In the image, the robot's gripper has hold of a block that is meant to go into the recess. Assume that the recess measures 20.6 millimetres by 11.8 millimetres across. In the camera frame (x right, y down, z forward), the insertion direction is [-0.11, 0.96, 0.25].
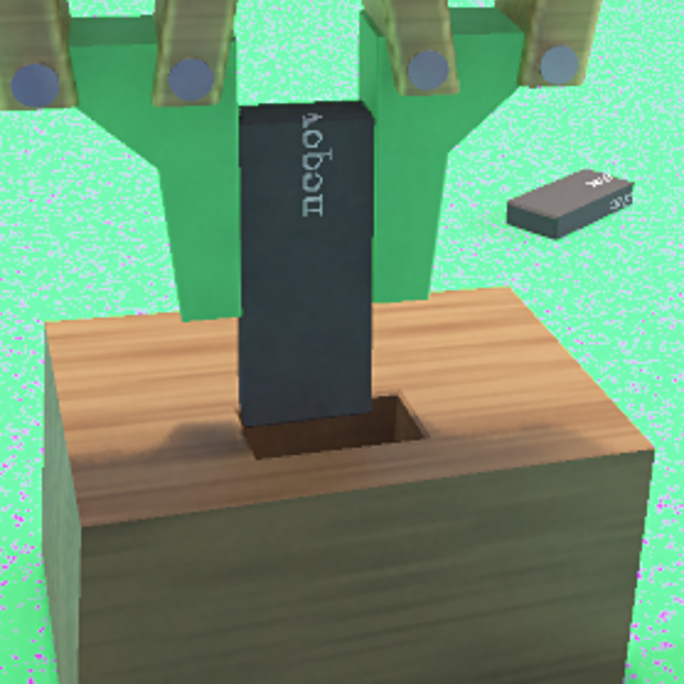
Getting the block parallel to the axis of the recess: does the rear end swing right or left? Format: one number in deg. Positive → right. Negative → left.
4
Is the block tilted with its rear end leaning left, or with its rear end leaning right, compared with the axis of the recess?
Left
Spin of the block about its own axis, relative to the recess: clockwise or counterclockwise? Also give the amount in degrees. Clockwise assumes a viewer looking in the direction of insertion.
6° clockwise
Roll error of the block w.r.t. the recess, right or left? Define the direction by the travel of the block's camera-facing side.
Left
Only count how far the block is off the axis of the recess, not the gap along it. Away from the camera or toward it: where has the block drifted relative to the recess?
Toward it
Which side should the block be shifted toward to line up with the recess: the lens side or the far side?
the far side
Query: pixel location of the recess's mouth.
(331,422)
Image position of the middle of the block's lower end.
(304,411)
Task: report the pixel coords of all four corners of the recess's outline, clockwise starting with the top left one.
(236,408), (398,391), (427,436), (256,458)
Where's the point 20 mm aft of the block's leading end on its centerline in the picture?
(304,256)
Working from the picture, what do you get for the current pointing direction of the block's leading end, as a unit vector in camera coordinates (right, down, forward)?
[-0.05, 0.96, 0.27]
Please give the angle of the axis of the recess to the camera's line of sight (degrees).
61
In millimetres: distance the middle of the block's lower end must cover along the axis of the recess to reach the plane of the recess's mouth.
3 mm
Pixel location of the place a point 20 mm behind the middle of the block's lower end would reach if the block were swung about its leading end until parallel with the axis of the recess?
(315,255)
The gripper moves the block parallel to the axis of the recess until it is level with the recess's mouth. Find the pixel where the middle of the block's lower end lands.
(303,430)
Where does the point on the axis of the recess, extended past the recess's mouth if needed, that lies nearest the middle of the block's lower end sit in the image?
(332,403)
